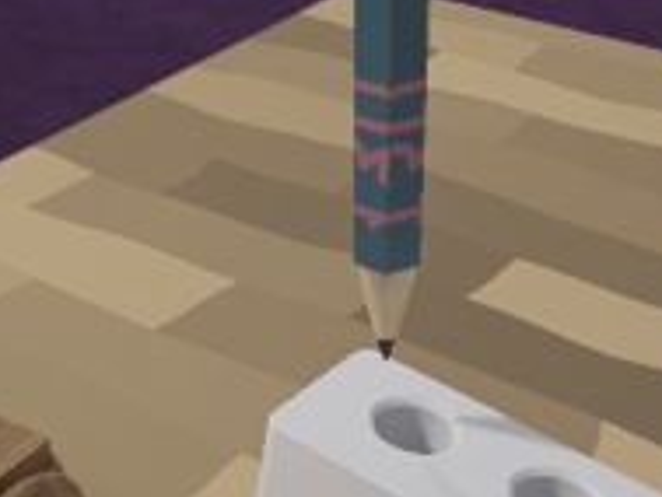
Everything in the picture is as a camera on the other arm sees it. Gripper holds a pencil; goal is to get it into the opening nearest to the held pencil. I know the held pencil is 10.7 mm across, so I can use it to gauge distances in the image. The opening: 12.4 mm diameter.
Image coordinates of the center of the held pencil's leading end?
(385, 358)

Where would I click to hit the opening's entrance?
(415, 424)

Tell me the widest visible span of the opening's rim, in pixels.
83 px

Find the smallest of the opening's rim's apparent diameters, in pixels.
48 px

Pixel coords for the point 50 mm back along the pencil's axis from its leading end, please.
(391, 51)

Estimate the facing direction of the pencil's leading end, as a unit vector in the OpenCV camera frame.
[0.10, 0.81, 0.58]

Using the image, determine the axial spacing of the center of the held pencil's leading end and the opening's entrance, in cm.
1.0 cm

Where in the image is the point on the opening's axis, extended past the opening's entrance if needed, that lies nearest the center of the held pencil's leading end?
(428, 371)

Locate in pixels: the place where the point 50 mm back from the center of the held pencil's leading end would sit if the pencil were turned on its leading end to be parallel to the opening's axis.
(451, 48)

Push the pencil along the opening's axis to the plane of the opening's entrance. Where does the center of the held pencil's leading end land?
(374, 410)

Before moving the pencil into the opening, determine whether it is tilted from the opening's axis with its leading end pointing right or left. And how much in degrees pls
right, 8 deg

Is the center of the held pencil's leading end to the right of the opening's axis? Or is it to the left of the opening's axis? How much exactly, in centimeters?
left, 0.6 cm

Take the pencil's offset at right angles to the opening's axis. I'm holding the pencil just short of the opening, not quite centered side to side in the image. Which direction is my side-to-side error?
Leftward.

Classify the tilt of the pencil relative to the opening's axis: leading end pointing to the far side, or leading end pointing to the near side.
far side

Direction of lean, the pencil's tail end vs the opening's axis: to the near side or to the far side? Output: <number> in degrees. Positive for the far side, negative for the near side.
-3

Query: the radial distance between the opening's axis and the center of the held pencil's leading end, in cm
0.7 cm
